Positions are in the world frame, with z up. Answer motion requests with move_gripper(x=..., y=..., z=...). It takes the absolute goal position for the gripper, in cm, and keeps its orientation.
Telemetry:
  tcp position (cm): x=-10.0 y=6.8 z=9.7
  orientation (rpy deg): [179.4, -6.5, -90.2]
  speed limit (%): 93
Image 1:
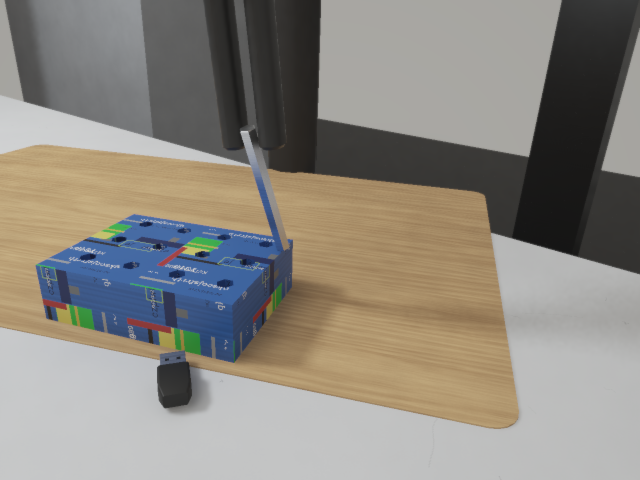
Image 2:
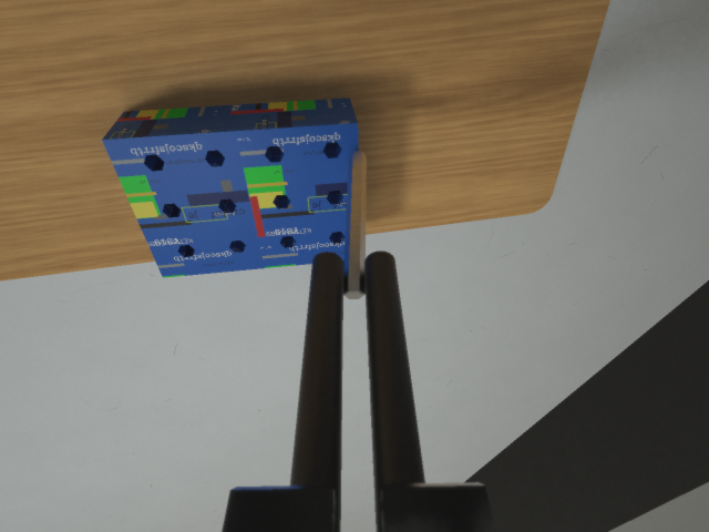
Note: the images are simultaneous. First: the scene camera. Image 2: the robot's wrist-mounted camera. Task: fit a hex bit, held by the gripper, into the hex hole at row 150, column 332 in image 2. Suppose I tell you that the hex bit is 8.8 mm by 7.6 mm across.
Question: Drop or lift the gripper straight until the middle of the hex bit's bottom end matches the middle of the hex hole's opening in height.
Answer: move_gripper(x=-10.0, y=6.8, z=9.6)
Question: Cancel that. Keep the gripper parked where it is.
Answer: move_gripper(x=-10.0, y=6.8, z=9.7)
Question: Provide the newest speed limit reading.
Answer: 93%
